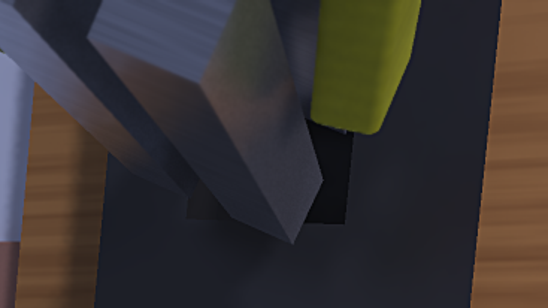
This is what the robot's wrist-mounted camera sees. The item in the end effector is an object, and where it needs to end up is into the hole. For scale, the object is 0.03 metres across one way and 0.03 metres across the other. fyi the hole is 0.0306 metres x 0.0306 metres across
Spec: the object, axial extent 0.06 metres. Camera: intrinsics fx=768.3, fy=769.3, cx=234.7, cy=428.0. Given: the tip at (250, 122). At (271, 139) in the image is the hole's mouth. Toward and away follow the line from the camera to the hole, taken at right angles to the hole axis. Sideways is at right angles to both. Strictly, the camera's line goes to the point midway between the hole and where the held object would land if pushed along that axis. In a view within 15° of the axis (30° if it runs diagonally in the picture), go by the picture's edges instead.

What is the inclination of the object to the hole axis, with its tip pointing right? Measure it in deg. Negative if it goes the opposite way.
-2
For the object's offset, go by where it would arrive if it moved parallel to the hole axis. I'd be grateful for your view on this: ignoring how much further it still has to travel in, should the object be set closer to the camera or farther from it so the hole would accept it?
farther
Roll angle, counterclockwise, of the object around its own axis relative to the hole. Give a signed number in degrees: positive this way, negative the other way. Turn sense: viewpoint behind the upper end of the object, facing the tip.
-20
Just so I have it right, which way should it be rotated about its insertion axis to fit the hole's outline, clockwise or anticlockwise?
Anticlockwise
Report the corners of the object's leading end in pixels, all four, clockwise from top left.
(208, 2), (376, 67), (292, 244), (132, 173)
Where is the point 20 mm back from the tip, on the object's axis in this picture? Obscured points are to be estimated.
(223, 66)
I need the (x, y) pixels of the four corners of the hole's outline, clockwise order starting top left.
(201, 58), (361, 55), (344, 224), (186, 219)
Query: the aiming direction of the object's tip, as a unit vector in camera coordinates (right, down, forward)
[0.20, -0.01, 0.98]
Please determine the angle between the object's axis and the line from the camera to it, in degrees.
24
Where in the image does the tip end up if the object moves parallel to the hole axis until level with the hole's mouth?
(274, 163)
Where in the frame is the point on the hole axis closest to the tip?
(246, 95)
